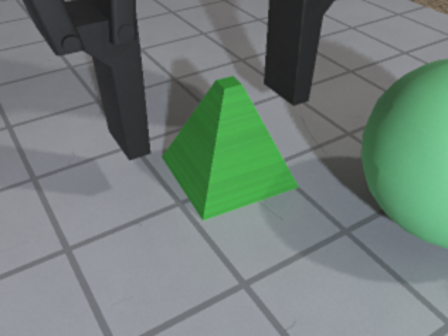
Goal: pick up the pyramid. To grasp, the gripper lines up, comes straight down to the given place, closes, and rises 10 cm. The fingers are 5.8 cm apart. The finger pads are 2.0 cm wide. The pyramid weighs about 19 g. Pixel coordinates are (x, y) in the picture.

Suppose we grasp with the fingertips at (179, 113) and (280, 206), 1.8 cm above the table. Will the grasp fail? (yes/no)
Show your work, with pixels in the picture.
Way in: clear.
The fingers overlap it by 1.9 cm from their tips.
Width at the pads: 2.1 cm
Once gripped, the pads press on it about 20° from head-on.
Weight: about 19 g
Center of mass: (227, 147), 0.5 cm horizontally from the middle of where it's gripped
The pads can hold that.
Answer: no
